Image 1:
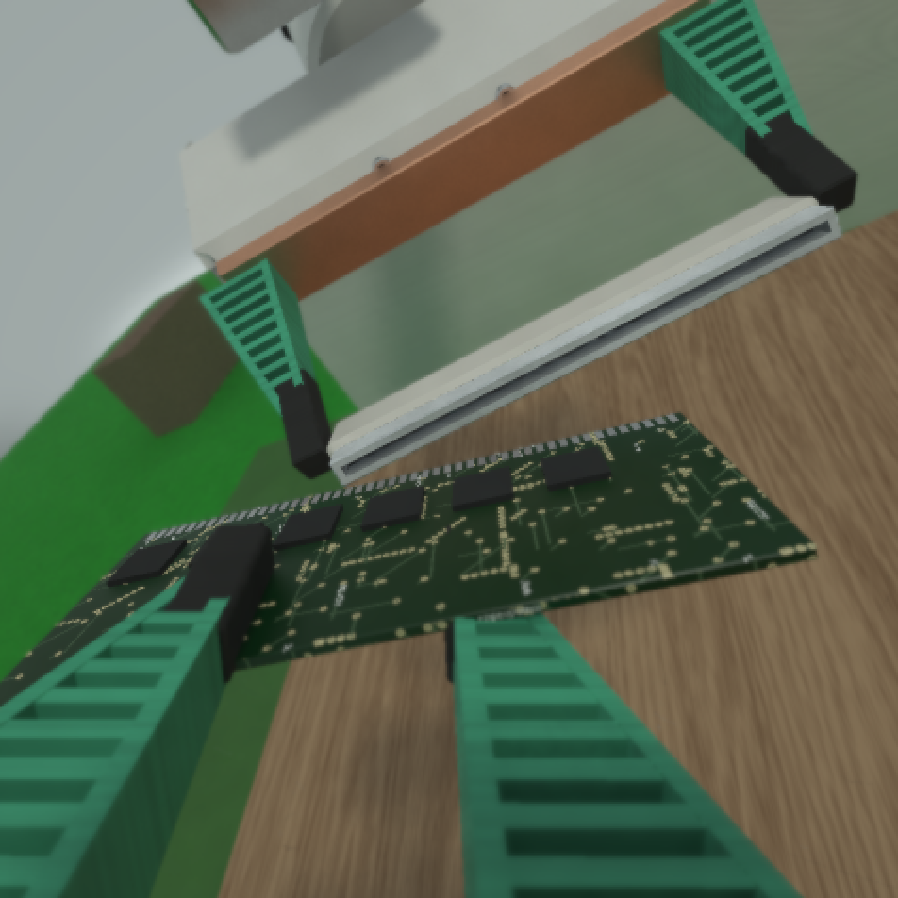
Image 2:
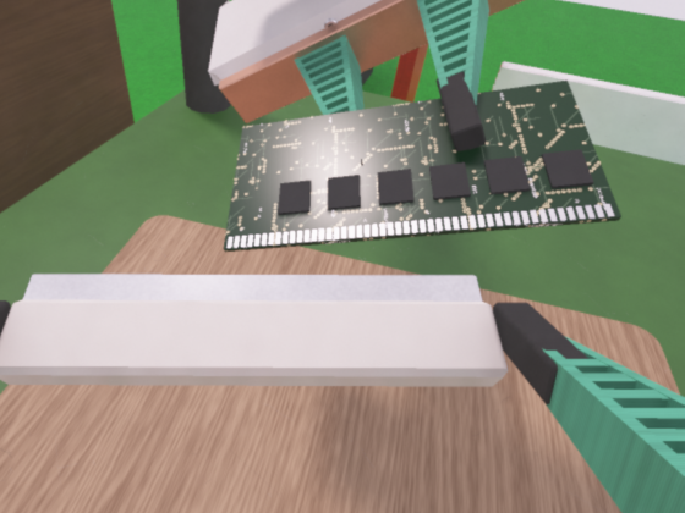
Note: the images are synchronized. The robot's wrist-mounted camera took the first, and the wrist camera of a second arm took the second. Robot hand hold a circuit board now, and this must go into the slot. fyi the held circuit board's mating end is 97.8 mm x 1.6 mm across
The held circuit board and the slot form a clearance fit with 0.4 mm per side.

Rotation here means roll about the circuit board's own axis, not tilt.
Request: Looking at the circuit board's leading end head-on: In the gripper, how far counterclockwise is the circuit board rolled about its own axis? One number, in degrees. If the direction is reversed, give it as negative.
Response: -15.0
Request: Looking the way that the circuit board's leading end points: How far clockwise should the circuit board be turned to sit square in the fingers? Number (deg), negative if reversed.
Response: +15.0
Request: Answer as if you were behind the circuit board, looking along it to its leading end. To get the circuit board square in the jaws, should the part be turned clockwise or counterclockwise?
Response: clockwise
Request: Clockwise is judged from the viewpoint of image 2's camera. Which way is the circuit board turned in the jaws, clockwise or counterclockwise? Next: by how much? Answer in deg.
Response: clockwise, 15.0°
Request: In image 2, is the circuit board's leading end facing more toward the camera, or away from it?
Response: toward
